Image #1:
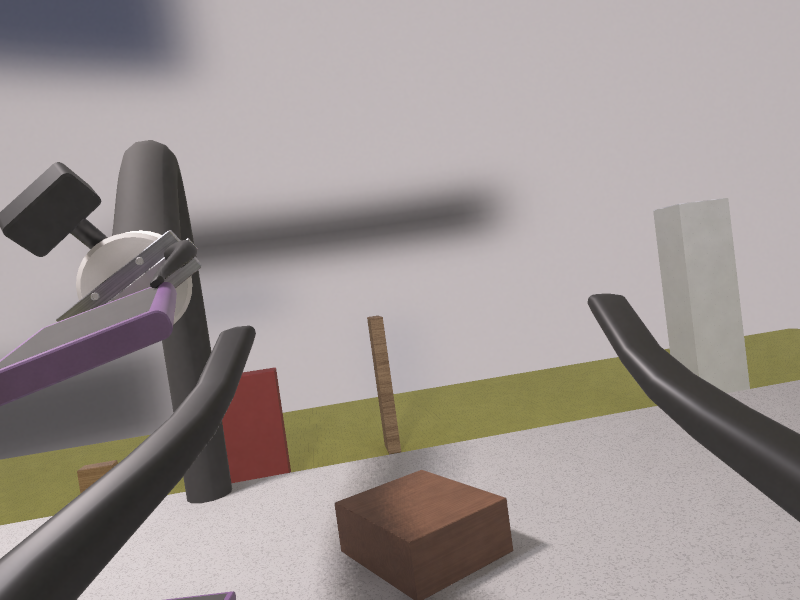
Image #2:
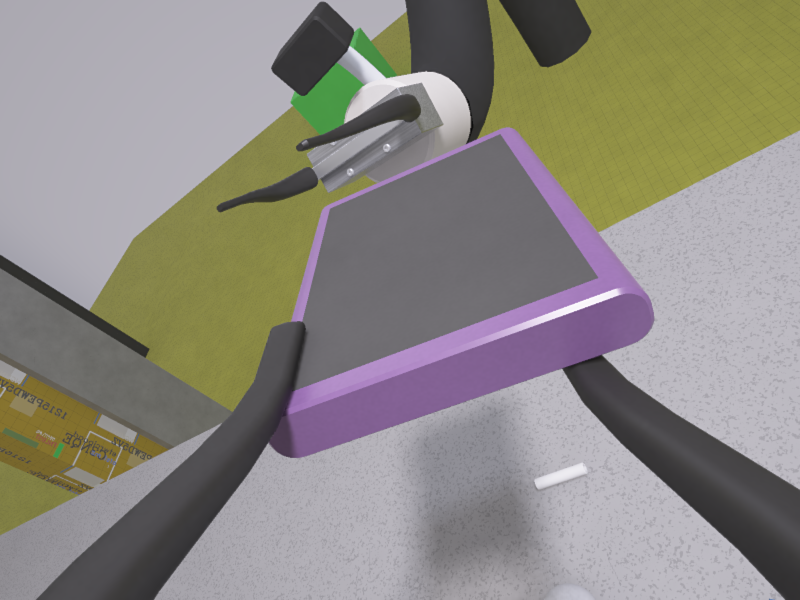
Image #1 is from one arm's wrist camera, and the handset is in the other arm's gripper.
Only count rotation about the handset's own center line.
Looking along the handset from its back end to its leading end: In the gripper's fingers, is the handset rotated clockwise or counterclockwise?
counterclockwise
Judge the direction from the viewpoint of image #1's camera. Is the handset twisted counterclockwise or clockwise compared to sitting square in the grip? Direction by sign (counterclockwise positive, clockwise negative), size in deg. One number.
-18
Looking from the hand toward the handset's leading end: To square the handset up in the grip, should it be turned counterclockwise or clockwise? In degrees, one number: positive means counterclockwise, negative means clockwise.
-18
